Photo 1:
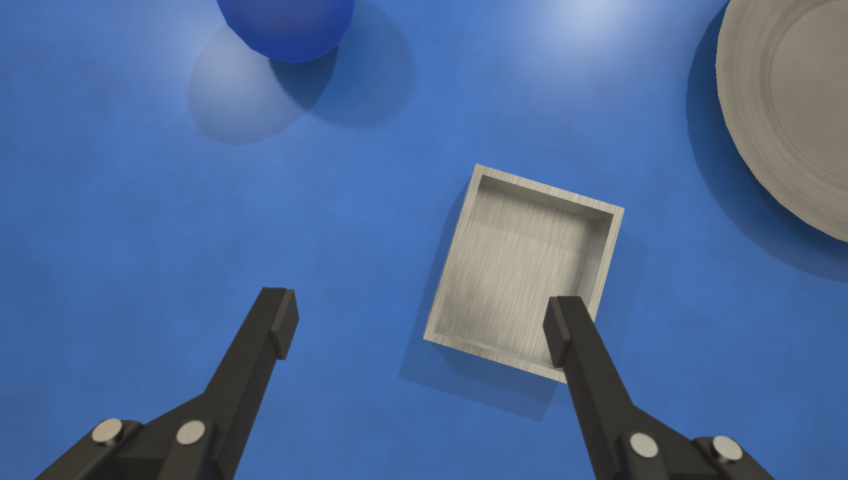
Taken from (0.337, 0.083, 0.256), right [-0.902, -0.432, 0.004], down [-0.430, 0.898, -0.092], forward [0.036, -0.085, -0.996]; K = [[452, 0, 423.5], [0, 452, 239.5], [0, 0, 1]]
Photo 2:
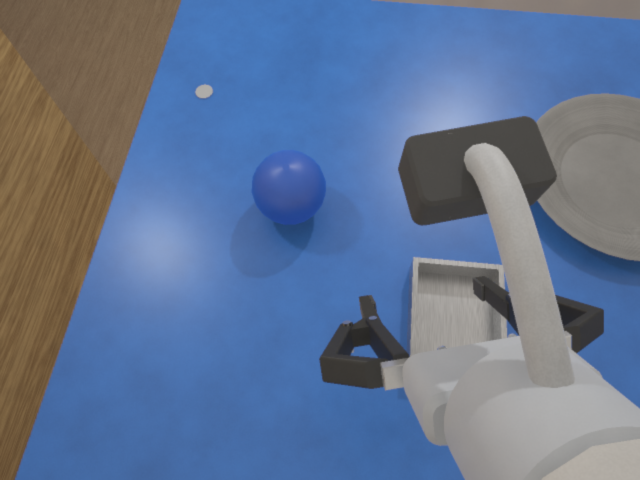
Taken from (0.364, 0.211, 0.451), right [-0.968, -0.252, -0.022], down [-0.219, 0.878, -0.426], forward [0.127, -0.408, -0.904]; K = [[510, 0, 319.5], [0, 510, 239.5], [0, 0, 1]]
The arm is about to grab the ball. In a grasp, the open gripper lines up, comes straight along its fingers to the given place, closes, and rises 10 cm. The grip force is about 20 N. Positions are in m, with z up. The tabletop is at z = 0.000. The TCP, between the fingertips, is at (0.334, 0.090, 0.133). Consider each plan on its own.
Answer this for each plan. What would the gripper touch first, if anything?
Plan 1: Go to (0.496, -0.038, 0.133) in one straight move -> Nothing
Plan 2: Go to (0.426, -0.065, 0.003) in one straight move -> The ball
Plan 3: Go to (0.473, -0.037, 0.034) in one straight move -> The ball
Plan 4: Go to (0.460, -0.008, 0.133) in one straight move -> Nothing
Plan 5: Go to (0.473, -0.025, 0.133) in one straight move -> Nothing
